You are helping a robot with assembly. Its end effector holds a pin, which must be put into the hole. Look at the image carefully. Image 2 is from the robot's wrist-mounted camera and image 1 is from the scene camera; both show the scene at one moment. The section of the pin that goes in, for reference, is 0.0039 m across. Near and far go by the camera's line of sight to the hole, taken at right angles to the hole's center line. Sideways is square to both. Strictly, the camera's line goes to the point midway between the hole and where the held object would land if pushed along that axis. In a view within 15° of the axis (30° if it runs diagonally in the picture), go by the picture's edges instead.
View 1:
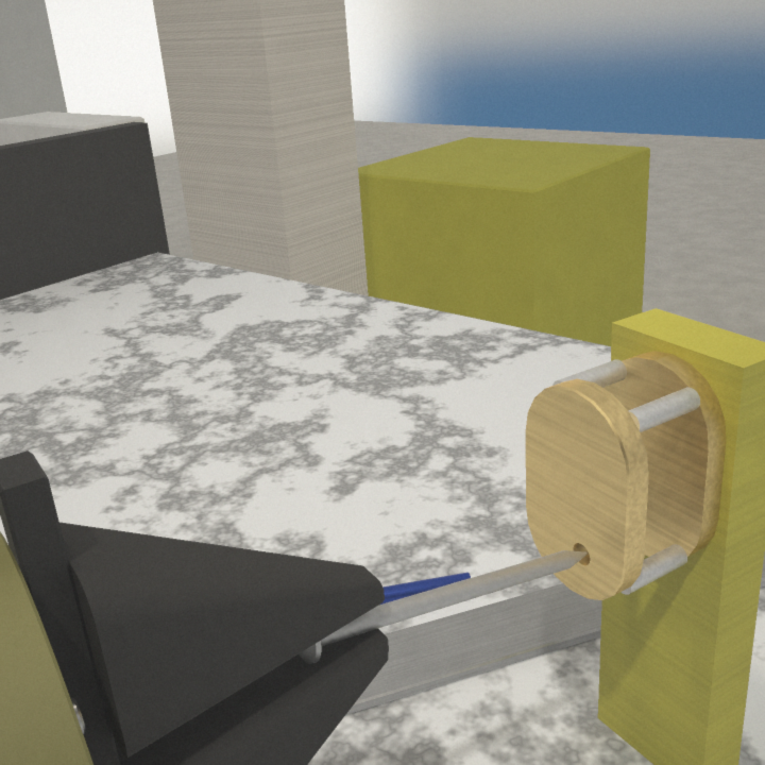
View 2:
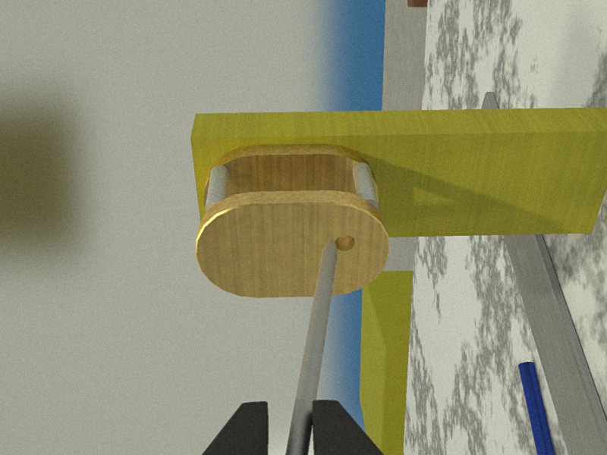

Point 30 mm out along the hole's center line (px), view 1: [473, 607]
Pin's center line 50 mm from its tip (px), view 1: [391, 612]
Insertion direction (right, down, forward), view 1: [0.84, -0.27, 0.47]
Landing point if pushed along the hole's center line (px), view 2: [331, 230]
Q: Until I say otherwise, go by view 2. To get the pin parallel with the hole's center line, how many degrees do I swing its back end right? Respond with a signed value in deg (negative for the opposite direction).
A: +9
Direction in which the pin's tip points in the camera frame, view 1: [0.84, -0.12, 0.54]
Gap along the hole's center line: 2.7 mm
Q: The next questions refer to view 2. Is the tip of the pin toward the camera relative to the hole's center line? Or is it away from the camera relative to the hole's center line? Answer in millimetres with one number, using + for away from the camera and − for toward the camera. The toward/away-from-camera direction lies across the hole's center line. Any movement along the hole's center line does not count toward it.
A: -4.5
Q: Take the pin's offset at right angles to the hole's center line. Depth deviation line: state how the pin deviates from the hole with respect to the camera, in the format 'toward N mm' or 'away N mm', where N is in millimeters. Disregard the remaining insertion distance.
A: toward 4.5 mm
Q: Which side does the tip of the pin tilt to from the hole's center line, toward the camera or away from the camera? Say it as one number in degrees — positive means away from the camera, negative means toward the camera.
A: +2
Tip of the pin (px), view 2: [332, 237]
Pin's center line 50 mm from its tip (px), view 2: [305, 399]
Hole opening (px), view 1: [581, 554]
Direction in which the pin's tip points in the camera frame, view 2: [0.14, -0.59, 0.80]
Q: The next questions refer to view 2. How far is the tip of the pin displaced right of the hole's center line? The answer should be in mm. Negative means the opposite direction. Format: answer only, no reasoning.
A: -3.0
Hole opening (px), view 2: [345, 243]
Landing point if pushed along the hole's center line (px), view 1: [595, 549]
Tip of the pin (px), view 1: [586, 553]
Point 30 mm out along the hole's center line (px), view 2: [356, 328]
